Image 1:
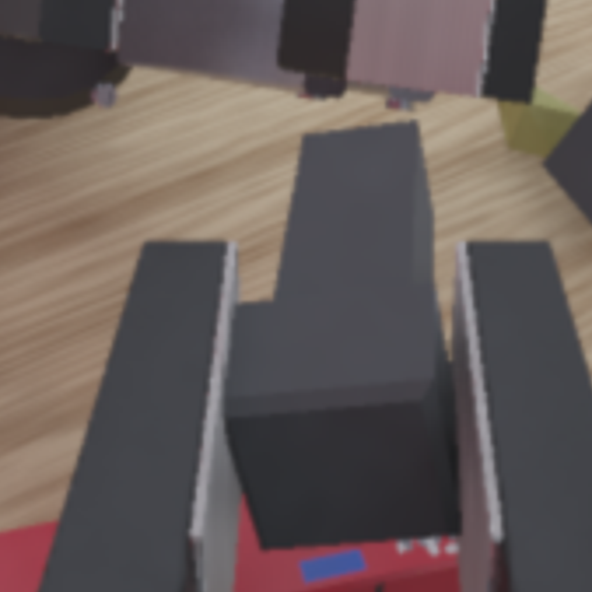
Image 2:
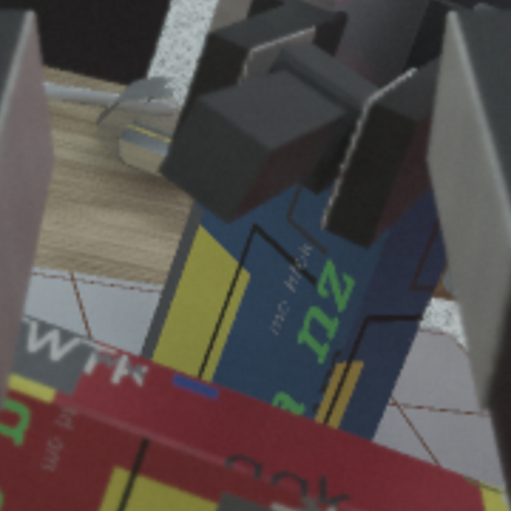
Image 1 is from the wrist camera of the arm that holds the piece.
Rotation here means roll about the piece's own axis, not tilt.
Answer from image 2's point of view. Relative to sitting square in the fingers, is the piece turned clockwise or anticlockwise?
clockwise
